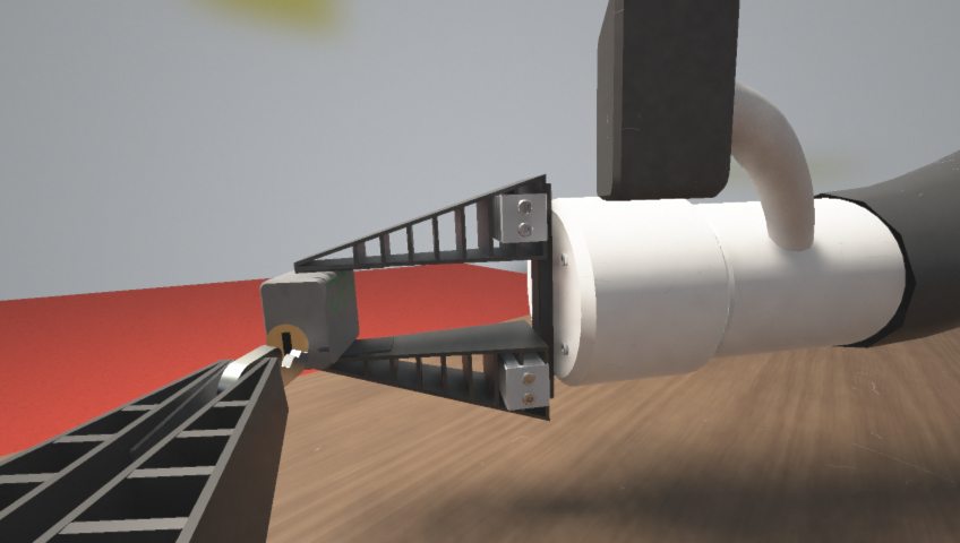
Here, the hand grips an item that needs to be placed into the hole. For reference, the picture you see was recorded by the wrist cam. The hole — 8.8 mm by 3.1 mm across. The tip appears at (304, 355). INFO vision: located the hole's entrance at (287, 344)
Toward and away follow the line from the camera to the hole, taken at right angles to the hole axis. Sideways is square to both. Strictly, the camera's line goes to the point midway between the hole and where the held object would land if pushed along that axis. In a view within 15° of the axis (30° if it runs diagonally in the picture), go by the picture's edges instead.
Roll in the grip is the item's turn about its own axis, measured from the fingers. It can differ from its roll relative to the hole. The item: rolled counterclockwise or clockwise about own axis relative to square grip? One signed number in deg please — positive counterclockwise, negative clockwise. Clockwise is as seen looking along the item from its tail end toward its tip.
-11
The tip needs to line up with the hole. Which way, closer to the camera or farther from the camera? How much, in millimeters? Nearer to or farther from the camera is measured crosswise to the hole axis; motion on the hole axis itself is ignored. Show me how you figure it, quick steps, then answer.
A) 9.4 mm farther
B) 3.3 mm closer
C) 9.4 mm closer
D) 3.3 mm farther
Tip at (304, 355), hole at (287, 344)
Gap along the axis ≈ 2.6 mm
Pushed straight in, it lands at (307, 352)
Its miss has a component of 9.3 px closer to the camera
Scale that way ≈ 2.79 px/mm
Offset = 9.3 / 2.79 = 3.3 mm
Answer: D
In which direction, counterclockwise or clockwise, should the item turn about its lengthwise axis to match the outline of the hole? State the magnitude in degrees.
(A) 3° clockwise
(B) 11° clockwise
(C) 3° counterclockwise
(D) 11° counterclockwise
D
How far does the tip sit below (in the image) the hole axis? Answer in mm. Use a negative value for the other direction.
6.5
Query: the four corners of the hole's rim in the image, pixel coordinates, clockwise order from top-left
(281, 332), (290, 331), (293, 356), (284, 357)
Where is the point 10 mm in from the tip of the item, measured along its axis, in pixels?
(290, 366)
